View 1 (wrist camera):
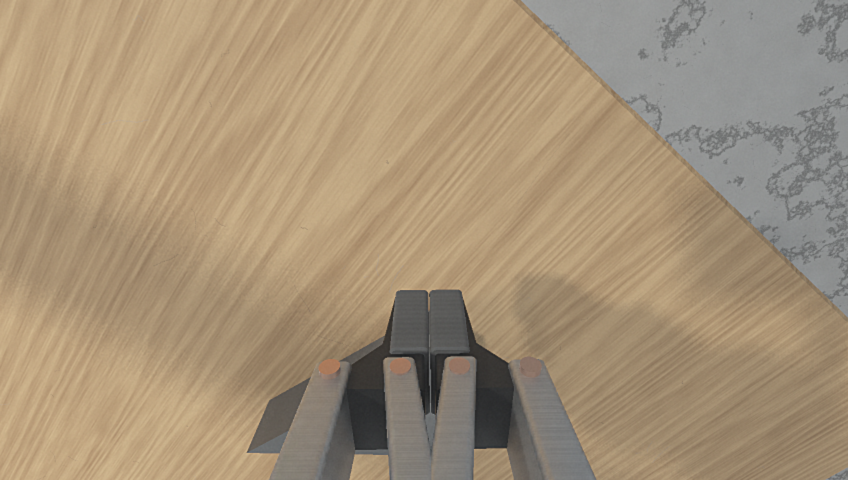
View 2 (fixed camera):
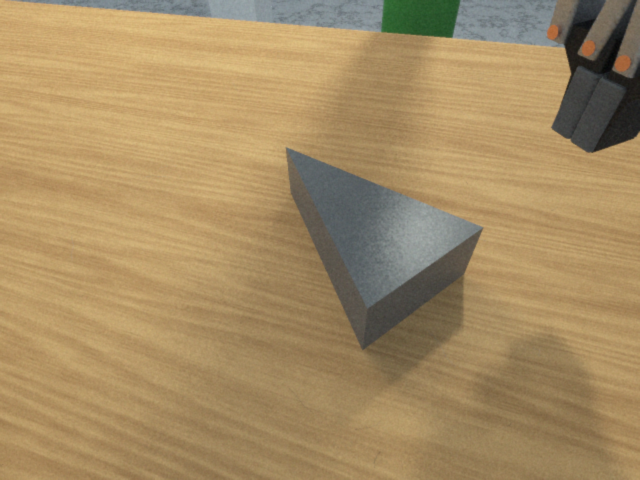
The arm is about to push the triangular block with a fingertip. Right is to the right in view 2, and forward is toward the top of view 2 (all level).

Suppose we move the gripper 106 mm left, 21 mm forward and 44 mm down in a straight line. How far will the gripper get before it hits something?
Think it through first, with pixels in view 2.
Path of the gripper's tip: [592, 132] to [313, 192]
Height above the table: 64 mm to 20 mm
After 85 mm, a finger hits the triangular block at [359, 196].
Answer: About 85 mm
